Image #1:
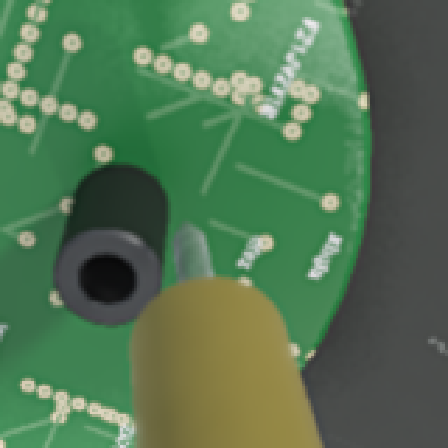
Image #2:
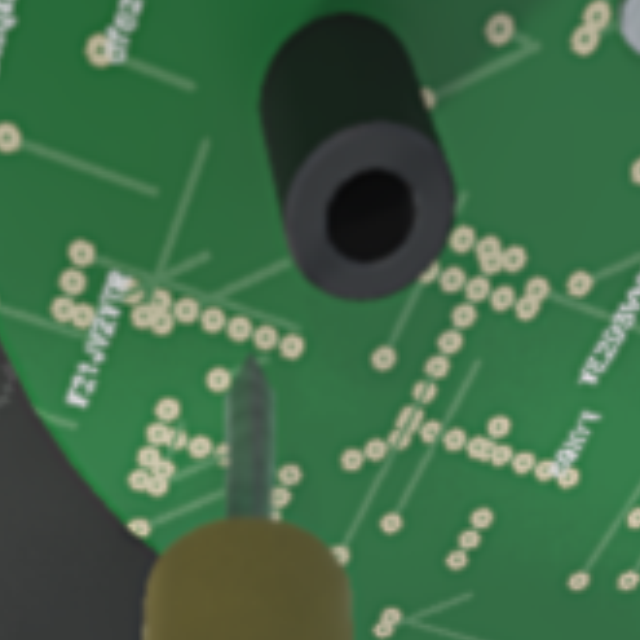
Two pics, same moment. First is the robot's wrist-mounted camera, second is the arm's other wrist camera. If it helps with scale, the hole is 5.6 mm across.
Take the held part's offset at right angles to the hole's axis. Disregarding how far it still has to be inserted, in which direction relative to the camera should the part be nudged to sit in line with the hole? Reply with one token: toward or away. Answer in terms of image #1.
away
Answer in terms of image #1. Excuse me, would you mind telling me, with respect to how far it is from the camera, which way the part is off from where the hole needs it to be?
Too near the camera
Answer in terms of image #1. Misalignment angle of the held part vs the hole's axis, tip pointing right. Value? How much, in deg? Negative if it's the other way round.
-5
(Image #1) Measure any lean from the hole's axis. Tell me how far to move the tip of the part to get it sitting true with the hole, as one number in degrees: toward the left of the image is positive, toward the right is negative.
-5°
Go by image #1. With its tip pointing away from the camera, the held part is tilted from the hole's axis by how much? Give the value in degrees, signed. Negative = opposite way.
4
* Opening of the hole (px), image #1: (107, 280)
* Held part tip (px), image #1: (185, 223)
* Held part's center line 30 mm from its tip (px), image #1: (217, 396)
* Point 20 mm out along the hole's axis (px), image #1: (84, 400)
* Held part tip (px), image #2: (250, 355)
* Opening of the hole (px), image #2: (371, 219)
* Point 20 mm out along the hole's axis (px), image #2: (424, 402)
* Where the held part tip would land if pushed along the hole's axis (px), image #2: (248, 339)
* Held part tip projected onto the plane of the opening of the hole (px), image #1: (186, 214)
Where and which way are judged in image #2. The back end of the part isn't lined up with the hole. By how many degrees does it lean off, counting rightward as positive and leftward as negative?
-7°
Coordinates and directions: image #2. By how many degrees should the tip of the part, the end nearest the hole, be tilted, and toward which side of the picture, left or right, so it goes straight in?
7° to the left
